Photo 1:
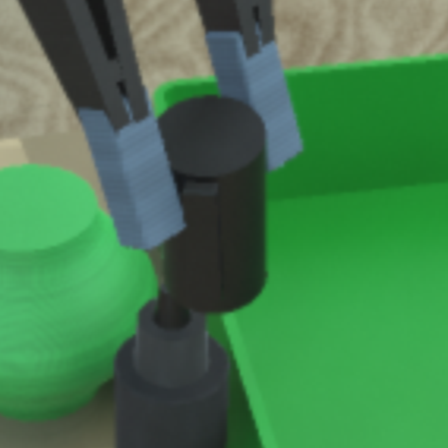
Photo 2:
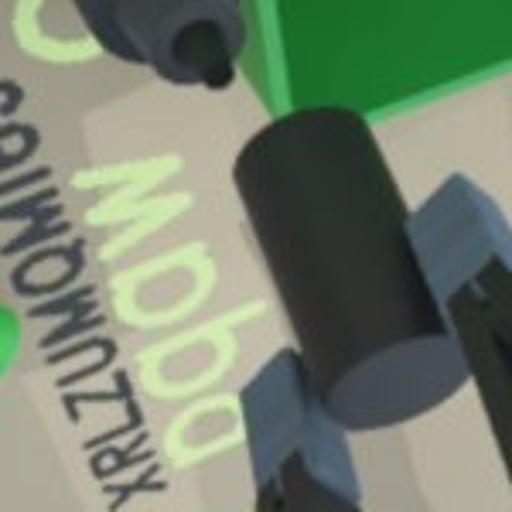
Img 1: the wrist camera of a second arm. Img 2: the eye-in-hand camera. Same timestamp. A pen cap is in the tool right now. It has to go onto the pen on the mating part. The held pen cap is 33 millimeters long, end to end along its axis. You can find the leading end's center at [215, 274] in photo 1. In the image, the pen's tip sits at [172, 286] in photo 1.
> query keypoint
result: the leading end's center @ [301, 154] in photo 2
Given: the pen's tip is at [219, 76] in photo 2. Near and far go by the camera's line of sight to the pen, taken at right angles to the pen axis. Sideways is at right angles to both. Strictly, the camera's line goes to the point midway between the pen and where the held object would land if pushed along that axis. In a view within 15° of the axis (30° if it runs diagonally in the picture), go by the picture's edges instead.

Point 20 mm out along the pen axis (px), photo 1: [172, 196]
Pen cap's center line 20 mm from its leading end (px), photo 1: [211, 194]
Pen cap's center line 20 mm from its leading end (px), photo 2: [359, 286]
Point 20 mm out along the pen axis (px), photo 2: [285, 178]
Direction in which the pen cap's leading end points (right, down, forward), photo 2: [-0.32, -0.76, 0.56]
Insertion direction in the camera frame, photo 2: [-0.39, -0.62, 0.68]
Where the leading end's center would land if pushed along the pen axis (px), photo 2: [273, 112]
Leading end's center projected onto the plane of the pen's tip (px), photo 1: [214, 313]

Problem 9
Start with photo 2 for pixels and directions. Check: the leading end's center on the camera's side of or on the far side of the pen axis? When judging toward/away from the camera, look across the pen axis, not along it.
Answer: Far side

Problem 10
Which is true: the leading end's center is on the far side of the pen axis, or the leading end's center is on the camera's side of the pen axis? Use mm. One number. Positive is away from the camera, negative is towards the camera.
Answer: 9.8

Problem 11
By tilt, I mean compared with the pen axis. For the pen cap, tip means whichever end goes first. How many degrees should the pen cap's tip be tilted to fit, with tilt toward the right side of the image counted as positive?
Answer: -8°

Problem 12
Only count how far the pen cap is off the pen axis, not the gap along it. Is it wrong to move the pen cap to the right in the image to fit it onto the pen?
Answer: Yes

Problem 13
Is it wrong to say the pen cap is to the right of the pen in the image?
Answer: No

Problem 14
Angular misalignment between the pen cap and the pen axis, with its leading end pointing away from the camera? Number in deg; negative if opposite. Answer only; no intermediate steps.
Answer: -8

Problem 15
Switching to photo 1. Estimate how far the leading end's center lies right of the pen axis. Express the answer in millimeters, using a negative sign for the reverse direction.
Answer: 7.5
